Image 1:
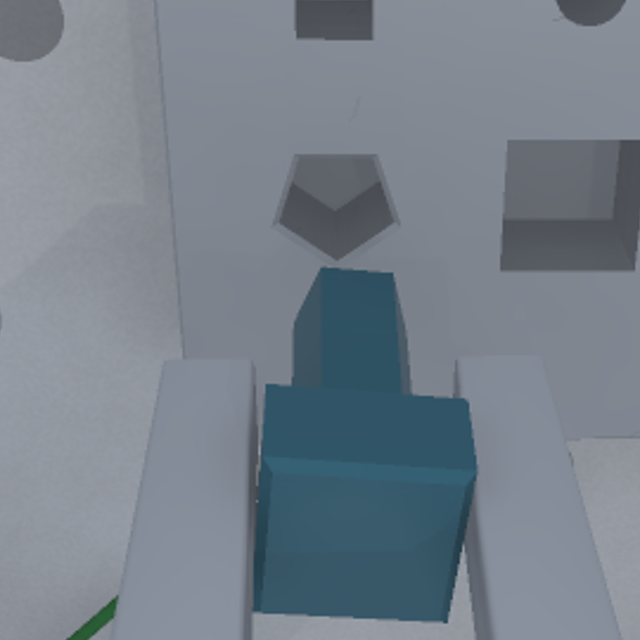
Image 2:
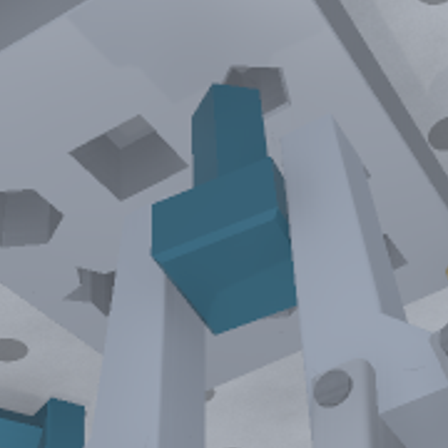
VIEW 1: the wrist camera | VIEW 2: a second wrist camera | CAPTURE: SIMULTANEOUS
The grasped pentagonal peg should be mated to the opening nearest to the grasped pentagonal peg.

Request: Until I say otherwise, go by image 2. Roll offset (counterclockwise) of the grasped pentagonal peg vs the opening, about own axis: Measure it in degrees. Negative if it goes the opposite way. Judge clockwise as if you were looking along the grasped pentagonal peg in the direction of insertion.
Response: -6
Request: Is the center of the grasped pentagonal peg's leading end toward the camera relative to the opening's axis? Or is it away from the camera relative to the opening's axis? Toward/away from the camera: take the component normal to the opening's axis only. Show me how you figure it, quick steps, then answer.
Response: Image 2: tip at (230, 112), opening at (253, 95)
Image 1: tip at (352, 311), opening at (336, 207)
Let g be the gap along the axis, d the offset away from image 2's camera, and s the offset to the right in image 2
s ≈ -4.6 mm
In image 2 it looks 2.4 mm out along the axis: 0.64 g + 0.77 d + 0.02 s = 2.4
In image 1 it looks 11.9 mm out along the axis: 0.39 g - 0.83 d - 0.4 s = 11.9
Solving: g = 11.8 mm, d = -6.6 mm
Answer: toward
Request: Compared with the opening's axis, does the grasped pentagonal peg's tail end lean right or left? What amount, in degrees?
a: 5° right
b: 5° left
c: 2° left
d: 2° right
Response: c
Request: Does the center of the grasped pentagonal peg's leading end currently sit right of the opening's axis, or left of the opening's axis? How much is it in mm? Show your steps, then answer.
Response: Tip at (230, 112), opening at (253, 95)
Gap along the axis ≈ 11.8 mm
Pushed straight in, it lands at (224, 71)
Its miss has a component of 24.6 px left
Scale that way ≈ 5.33 px/mm
Offset = 24.6 / 5.33 = 4.6 mm
Answer: left, 4.6 mm
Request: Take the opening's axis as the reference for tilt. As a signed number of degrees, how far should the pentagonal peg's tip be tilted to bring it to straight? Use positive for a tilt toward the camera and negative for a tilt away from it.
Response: +5°
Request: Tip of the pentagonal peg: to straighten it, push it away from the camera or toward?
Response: Toward
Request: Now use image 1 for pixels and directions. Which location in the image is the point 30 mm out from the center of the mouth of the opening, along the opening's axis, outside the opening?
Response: (341, 324)
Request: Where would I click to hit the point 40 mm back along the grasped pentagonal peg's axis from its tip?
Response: (359, 541)
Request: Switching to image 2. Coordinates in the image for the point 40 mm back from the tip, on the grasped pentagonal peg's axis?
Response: (243, 273)
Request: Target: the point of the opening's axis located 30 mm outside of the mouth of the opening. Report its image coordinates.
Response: (272, 208)
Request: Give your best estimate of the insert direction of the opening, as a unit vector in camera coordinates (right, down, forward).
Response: [-0.15, -0.75, 0.65]
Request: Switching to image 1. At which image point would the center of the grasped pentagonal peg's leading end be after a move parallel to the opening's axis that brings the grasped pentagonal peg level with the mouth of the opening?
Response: (349, 268)
